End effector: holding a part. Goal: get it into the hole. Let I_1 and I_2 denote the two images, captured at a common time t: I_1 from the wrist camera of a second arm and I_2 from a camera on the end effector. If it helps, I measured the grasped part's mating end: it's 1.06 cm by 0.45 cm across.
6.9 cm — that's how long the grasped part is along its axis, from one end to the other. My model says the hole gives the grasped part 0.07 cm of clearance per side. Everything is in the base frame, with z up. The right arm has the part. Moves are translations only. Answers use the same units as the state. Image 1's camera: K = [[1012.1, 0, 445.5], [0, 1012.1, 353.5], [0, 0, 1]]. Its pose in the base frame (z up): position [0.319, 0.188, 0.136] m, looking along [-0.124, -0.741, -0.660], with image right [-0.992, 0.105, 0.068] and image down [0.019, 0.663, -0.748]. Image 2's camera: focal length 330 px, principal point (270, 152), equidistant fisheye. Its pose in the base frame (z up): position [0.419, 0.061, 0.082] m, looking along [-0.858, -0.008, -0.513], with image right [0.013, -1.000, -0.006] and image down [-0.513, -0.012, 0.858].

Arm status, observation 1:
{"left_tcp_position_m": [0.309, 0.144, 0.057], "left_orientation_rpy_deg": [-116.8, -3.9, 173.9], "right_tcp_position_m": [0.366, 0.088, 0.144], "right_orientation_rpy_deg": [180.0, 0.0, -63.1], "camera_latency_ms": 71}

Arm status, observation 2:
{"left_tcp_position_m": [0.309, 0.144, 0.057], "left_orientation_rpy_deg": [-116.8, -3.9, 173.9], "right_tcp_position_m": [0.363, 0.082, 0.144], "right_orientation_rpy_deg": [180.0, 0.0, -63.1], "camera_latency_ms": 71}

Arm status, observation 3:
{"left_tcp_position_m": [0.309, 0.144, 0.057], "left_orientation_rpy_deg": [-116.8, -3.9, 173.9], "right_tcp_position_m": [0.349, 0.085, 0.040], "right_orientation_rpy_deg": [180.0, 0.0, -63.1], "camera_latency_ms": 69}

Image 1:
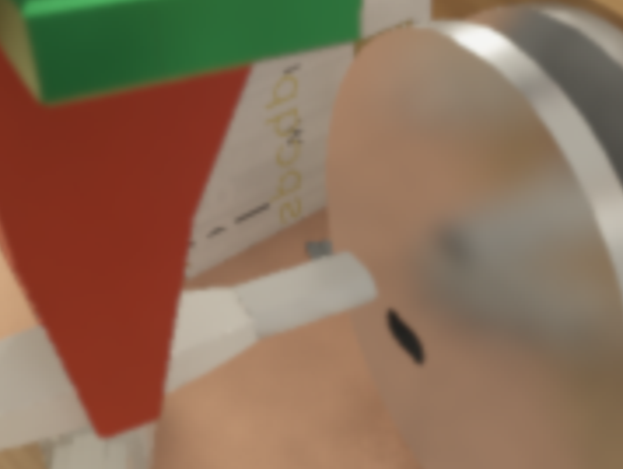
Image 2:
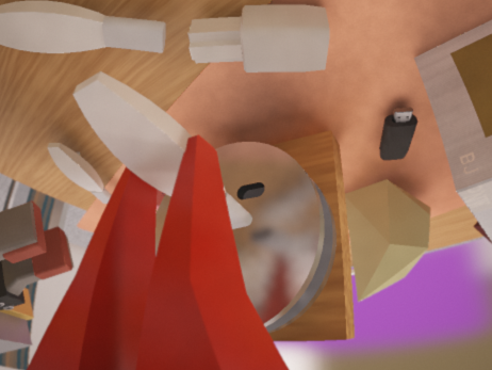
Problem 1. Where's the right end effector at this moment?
[0.349, 0.085, 0.040]
